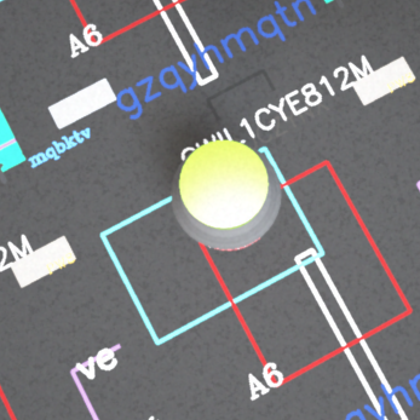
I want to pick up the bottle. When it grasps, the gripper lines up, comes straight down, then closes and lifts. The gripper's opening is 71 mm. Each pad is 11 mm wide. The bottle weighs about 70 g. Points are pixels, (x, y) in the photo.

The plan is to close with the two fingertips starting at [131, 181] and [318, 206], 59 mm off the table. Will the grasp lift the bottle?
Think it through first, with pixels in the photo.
Way in: clear.
The fingers overlap it by 26 mm from their tips.
Width at the pads: 40 mm
Once gripped, the pads press on it about 15° from head-on.
Weight: about 70 g
Center of mass: [227, 201], 0 mm horizontally from the middle of where it's gripped
The pads can hold that.
Answer: Yes
